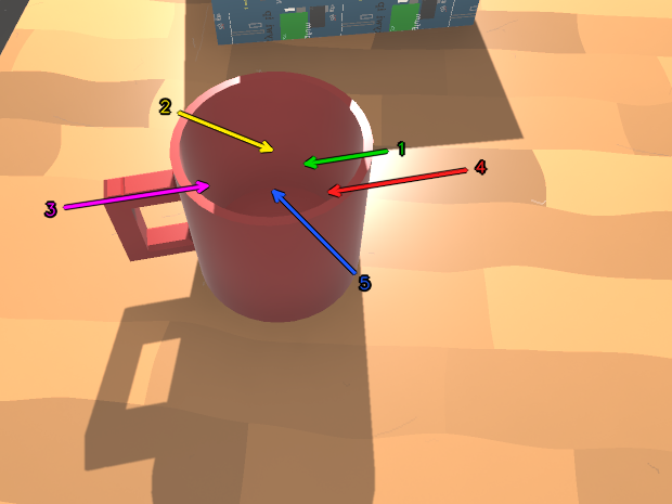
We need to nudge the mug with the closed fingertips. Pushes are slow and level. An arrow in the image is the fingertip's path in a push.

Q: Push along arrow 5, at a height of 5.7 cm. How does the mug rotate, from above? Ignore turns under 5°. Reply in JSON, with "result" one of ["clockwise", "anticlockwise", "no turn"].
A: {"result": "no turn"}
